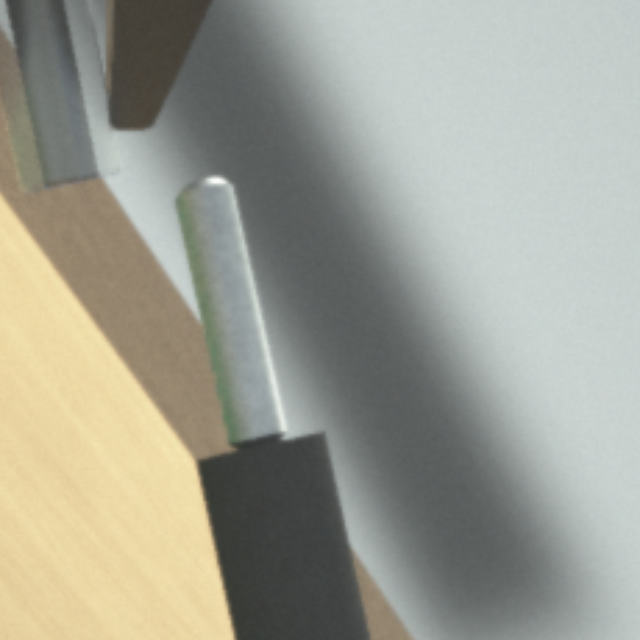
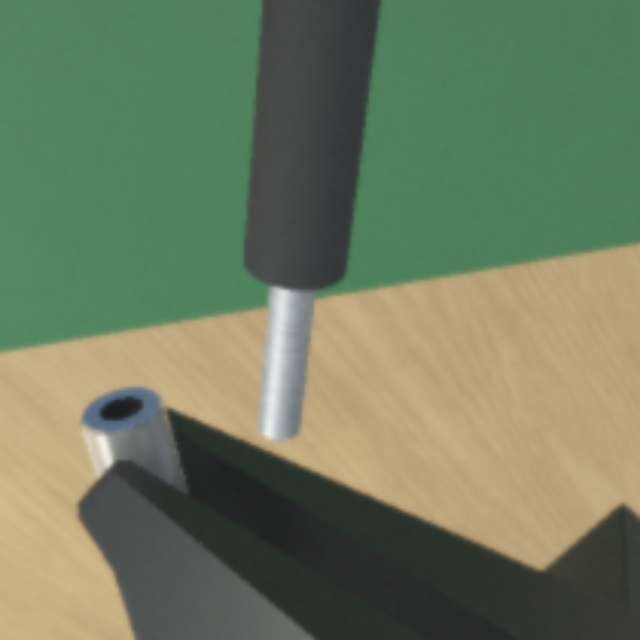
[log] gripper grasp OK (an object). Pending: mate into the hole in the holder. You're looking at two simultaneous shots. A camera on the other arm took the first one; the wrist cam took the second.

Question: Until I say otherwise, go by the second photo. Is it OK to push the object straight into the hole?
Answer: No. Swing the object's tail end 14° to the left and 6° away from the viewer, pivoting on its tip. Shift the object 14.0 mm to the left and 14.5 mm away from the viewer. Then guide it straight in.
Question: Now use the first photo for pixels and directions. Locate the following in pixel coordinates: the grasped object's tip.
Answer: (201, 185)
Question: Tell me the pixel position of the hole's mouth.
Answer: (72, 182)
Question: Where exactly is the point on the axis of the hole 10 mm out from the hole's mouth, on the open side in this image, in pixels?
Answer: (97, 303)
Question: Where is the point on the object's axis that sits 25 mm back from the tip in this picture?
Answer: (282, 548)
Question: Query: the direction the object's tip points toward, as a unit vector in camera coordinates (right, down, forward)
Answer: [-0.22, -0.98, 0.00]
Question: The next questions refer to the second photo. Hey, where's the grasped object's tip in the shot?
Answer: (278, 431)
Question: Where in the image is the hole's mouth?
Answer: (121, 409)
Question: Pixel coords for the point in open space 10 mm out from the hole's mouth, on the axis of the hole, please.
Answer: (96, 323)
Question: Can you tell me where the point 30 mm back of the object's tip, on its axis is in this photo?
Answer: (308, 134)
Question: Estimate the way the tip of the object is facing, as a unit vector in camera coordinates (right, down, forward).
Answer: [-0.14, 0.82, 0.55]
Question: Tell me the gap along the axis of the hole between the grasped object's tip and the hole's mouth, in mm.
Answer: 1.9 mm
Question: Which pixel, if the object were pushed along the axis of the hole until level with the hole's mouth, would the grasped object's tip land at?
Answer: (282, 448)
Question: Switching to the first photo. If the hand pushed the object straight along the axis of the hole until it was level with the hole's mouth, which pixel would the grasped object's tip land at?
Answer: (196, 156)
